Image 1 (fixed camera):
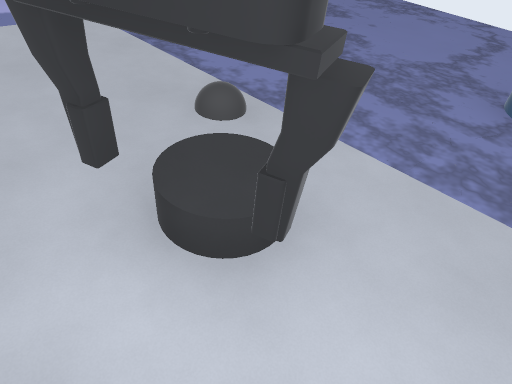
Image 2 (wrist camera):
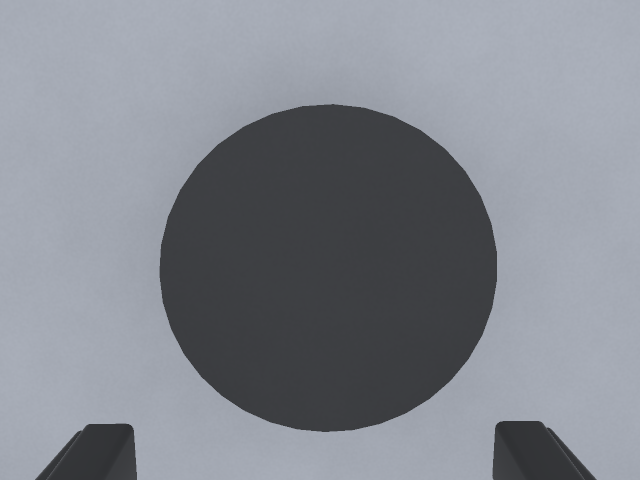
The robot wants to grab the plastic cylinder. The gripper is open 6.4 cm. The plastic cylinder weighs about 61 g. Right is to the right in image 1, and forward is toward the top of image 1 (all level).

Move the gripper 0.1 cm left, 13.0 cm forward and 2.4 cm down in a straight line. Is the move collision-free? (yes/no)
no
